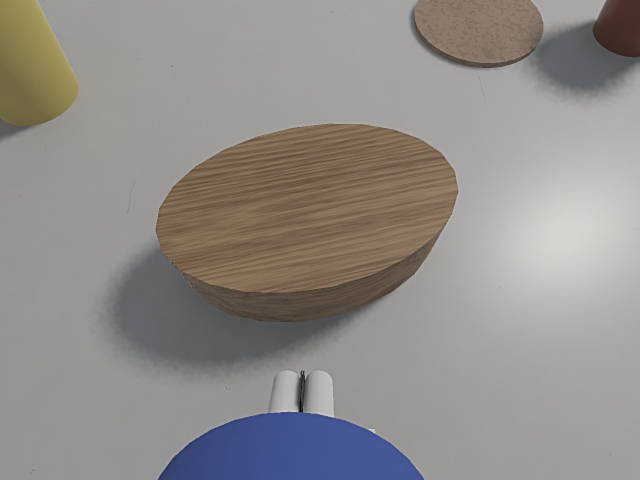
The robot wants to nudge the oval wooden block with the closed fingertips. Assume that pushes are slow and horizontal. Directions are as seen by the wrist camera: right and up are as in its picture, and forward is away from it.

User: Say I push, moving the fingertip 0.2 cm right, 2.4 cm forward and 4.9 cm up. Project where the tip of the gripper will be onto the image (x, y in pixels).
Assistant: [309, 256]

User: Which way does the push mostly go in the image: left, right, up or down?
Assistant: up

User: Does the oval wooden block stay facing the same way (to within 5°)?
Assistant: Yes.

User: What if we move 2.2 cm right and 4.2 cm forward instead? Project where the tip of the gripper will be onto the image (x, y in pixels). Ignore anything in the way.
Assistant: [352, 358]

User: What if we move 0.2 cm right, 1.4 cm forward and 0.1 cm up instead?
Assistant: [310, 375]

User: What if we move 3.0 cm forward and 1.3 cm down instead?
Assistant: [305, 394]

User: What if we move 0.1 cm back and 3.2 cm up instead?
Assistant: [302, 302]

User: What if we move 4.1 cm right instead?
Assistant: [413, 389]

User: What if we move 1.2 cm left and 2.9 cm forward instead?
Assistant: [278, 365]

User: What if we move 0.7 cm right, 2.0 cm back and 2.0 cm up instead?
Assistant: [322, 351]

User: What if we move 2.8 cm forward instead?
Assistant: [305, 366]
